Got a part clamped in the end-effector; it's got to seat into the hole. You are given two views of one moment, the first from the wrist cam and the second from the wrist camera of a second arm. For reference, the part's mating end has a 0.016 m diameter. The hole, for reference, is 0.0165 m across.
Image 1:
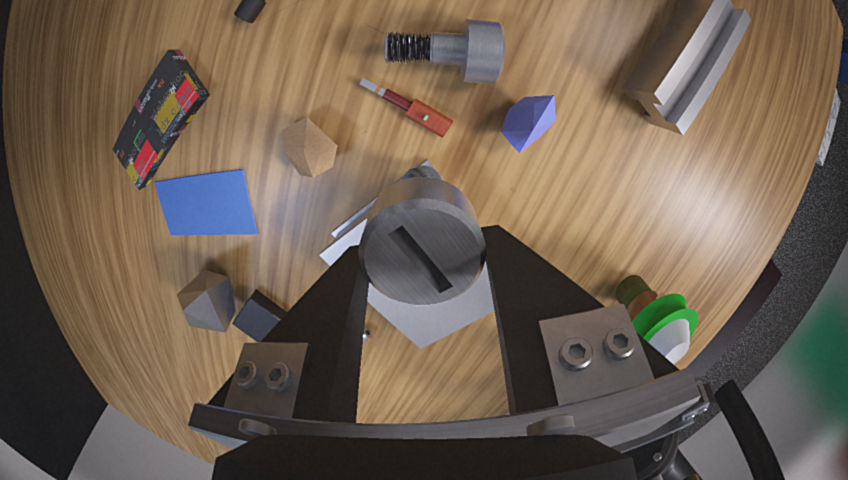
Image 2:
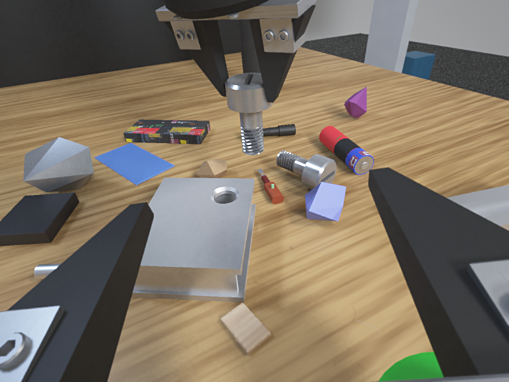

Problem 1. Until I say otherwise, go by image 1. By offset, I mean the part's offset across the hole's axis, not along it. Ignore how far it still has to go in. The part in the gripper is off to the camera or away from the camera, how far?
To the camera, 31.4 mm.
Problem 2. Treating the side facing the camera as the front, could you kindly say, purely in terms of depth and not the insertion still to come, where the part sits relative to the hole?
In front of it
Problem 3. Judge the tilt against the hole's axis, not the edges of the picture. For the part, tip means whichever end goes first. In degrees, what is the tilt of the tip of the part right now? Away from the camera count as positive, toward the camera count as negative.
-2°
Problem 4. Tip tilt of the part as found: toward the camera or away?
As found, the tip is tilted 2° toward the camera.
